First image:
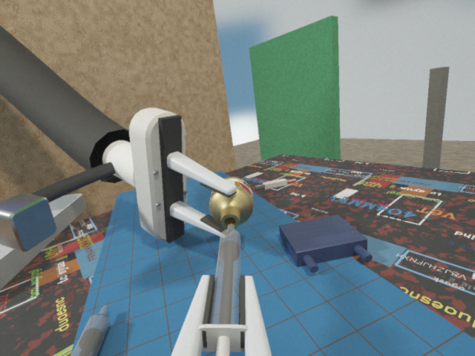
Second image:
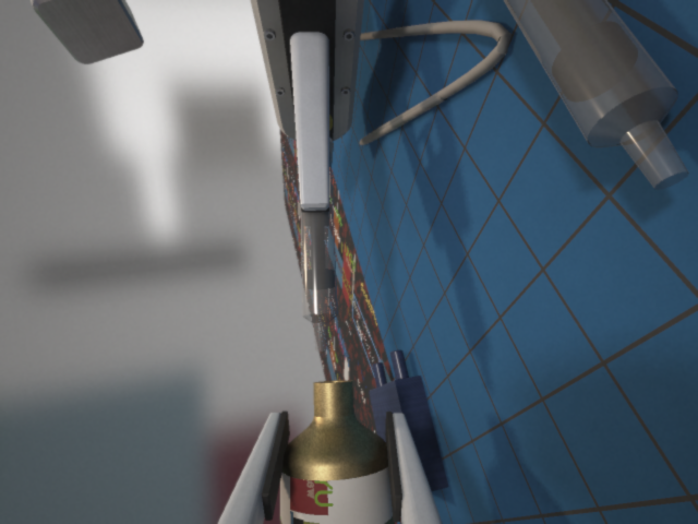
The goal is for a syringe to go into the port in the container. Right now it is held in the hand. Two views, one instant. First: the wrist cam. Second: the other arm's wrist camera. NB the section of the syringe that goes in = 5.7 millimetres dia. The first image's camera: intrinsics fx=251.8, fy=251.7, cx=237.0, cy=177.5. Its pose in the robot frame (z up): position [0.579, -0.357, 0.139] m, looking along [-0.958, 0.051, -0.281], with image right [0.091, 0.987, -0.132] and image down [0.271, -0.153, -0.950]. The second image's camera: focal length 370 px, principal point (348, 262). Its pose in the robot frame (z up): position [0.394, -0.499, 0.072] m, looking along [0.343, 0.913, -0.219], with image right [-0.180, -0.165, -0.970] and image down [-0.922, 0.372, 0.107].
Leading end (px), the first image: (231, 226)
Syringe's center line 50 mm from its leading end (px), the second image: (317, 225)
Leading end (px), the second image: (321, 350)
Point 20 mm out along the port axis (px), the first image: (228, 237)
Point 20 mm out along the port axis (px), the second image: (330, 326)
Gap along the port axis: 1.1 cm
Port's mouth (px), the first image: (230, 222)

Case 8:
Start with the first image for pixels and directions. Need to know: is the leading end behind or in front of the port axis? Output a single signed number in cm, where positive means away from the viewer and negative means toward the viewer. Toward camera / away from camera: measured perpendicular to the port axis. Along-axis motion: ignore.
-0.4

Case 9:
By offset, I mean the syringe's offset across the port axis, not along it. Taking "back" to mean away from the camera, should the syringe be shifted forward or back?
back
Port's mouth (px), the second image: (333, 381)
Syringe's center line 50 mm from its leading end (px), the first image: (227, 278)
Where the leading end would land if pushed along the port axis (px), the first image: (231, 217)

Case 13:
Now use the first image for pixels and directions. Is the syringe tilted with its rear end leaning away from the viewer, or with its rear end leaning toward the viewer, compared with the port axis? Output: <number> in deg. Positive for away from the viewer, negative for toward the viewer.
0
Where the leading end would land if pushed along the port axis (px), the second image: (322, 382)
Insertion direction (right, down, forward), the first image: [0.02, -0.39, 0.92]
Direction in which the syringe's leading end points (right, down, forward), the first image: [0.02, -0.39, 0.92]
